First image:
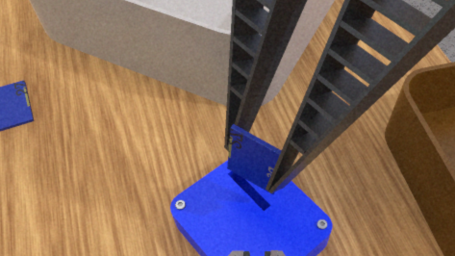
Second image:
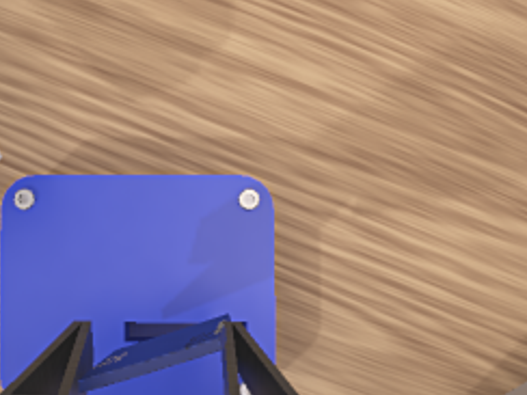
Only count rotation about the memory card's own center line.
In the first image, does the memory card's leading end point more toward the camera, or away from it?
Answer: Away
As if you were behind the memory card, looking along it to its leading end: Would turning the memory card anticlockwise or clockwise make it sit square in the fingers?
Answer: Clockwise
